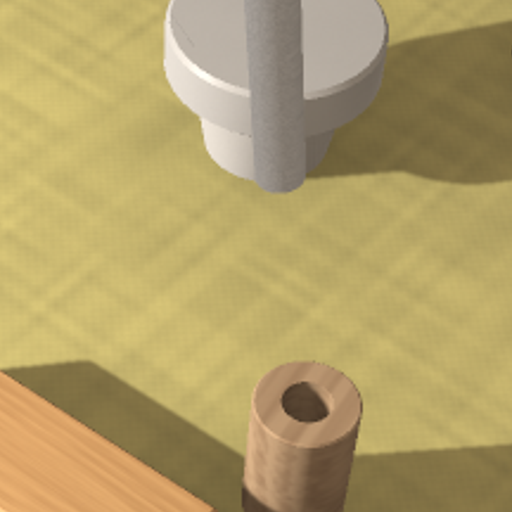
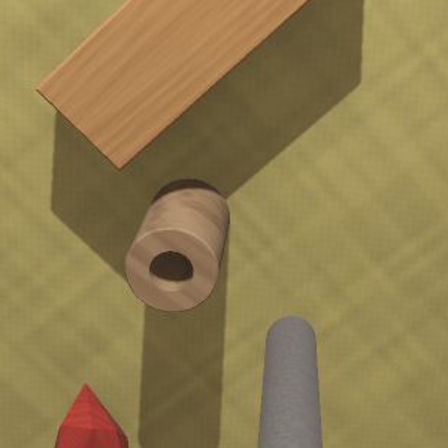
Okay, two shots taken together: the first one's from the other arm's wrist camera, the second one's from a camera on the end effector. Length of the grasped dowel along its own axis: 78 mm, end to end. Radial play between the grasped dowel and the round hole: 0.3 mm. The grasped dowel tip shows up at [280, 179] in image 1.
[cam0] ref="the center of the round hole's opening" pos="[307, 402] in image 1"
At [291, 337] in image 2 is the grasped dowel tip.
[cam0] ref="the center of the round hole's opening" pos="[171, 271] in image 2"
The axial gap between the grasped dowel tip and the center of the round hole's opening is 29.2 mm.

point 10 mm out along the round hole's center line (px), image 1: [313, 364]
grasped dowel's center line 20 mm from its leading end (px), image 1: [276, 87]
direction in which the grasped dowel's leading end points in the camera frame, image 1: [0.08, 0.56, 0.83]
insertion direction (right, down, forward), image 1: [-0.03, 0.57, 0.82]
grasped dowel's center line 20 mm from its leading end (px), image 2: [290, 392]
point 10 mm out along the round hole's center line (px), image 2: [163, 294]
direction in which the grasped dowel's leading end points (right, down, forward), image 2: [-0.03, -0.20, 0.98]
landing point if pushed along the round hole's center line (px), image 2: [292, 263]
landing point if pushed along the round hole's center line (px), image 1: [267, 297]
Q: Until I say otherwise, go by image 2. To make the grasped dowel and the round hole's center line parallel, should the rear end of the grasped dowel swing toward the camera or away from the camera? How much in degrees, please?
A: 6.6° away
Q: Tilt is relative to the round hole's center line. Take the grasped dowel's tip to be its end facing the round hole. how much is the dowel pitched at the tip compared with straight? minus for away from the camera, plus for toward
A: -6.6°
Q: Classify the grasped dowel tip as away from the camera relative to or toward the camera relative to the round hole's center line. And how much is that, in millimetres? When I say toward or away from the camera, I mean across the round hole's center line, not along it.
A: 6 mm toward
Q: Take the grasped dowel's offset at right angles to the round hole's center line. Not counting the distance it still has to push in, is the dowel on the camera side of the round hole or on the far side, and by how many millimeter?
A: On the camera side, 6 mm.
